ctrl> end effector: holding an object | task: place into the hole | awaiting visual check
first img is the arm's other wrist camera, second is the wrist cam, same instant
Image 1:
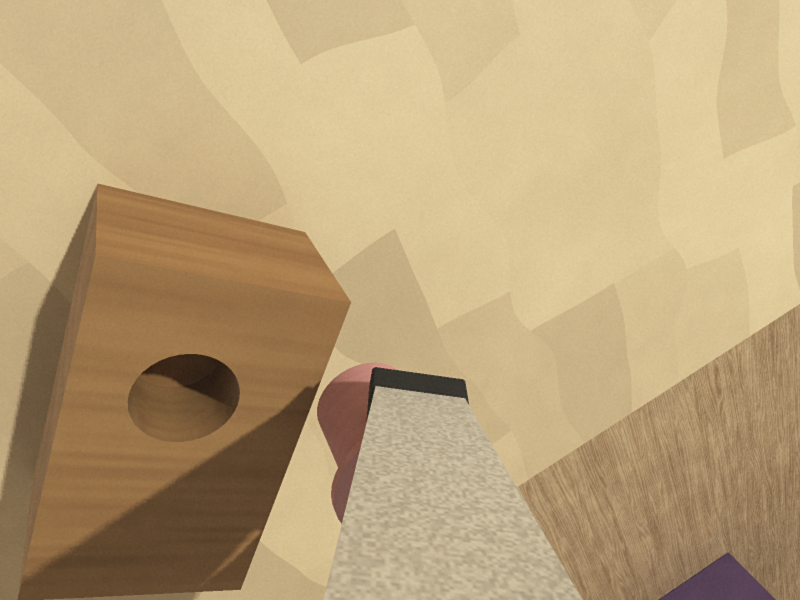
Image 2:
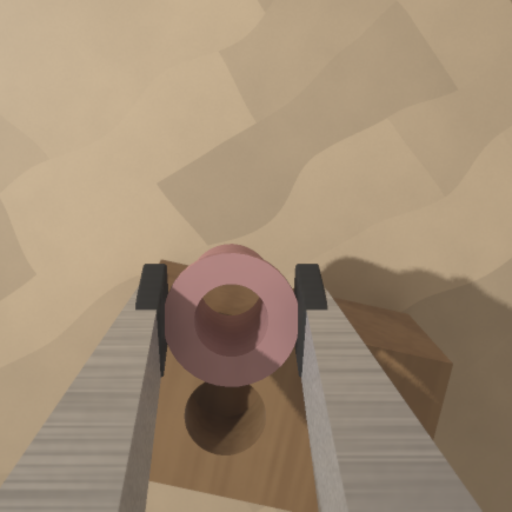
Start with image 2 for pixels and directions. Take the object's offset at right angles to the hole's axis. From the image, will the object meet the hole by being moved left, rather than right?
Yes
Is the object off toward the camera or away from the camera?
toward the camera
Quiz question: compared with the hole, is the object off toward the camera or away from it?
Toward it
